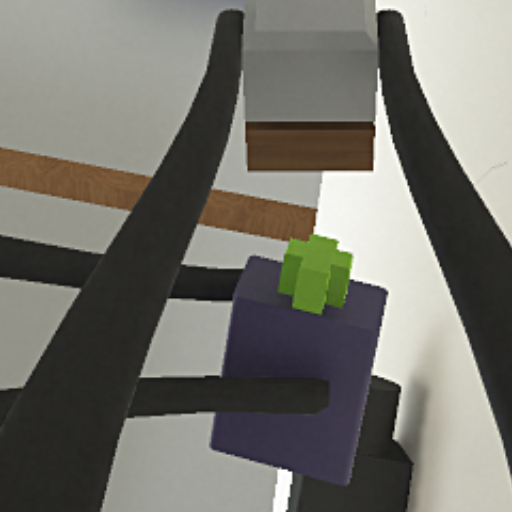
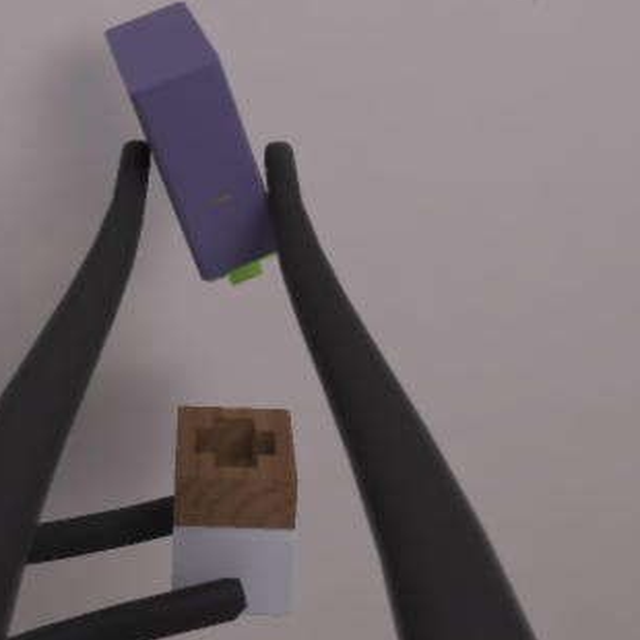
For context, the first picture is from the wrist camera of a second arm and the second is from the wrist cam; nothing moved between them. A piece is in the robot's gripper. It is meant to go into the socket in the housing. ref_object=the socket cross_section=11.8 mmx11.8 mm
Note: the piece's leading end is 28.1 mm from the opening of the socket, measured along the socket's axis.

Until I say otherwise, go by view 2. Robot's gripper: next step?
Swing the piece's tail end 19 degrees right and 11 degrees away from the camera, pivoting on its tip. Roll it 12 degrees clockwise, as seen from its tail end. Shift the piece 0.5 mm right and 1.4 mm towards the camera. Then guide it straight in.

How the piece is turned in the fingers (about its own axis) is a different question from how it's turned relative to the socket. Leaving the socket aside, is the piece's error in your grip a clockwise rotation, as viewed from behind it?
No

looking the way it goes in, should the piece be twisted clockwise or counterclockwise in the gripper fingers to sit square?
clockwise

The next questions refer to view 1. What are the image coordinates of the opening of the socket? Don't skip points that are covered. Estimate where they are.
(310, 124)

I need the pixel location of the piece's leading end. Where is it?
(319, 253)

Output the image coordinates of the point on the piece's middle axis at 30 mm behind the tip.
(289, 414)

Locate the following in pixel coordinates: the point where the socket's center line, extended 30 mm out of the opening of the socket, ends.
(310, 258)

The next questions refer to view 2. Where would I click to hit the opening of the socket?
(235, 441)

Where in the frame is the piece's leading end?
(239, 261)

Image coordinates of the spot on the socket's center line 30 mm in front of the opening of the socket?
(243, 253)

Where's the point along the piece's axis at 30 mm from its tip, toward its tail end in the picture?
(171, 80)

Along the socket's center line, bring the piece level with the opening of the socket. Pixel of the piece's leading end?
(231, 435)

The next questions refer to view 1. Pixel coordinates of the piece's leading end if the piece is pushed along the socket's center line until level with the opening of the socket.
(320, 126)

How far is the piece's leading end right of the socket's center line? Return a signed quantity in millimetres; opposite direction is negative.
1.5

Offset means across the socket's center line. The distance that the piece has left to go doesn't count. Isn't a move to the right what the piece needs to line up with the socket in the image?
No
